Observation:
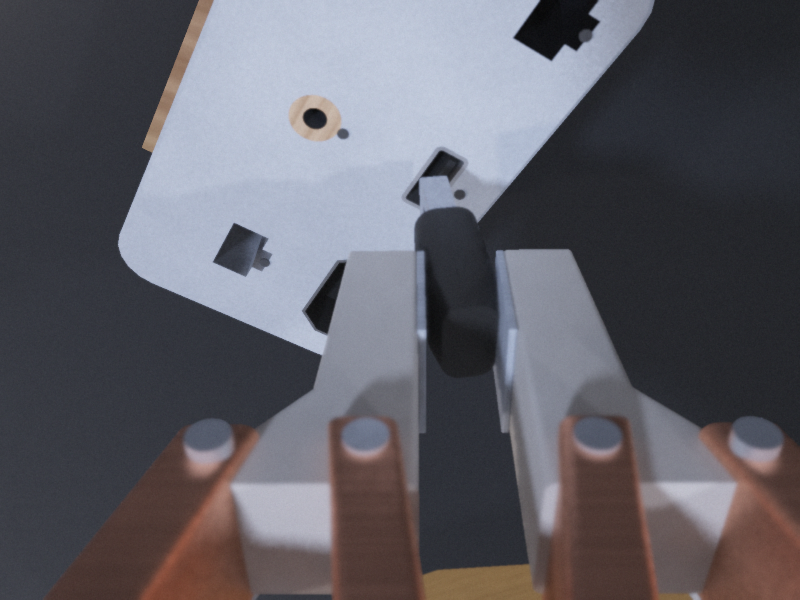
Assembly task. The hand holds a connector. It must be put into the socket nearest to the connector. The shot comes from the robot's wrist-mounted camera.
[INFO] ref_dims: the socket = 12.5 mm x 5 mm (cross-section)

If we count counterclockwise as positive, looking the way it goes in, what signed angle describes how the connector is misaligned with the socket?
31°
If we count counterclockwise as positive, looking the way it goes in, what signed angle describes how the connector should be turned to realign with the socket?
-31°
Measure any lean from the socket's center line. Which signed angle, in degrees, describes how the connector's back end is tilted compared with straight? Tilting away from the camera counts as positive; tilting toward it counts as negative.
-6°
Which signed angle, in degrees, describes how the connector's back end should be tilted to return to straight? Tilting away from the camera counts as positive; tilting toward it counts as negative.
+6°
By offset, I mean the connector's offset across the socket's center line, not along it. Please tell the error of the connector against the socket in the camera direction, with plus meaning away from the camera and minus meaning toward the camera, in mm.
-1.6 mm
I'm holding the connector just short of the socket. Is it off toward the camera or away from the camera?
It's off toward the camera.
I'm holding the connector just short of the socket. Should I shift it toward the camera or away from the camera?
I should shift it away from the camera.
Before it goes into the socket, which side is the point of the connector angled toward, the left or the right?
It's angled toward the left.
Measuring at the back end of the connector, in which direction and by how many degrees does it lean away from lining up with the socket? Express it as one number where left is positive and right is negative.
-12°
